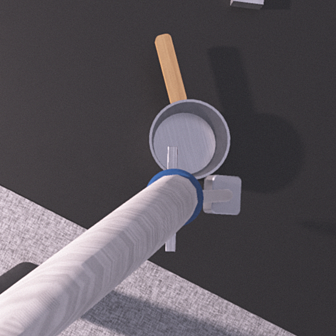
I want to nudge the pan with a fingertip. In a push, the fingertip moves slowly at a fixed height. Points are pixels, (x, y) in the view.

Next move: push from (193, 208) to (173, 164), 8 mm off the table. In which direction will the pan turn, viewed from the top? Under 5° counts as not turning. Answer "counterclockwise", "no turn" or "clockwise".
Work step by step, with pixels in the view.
In the view, it goes mostly up.
The center of mass is at (185, 137).
The push's line passes left of the center of mass.
Pushing up, left of the center of mass, turns it clockwise.
Answer: clockwise
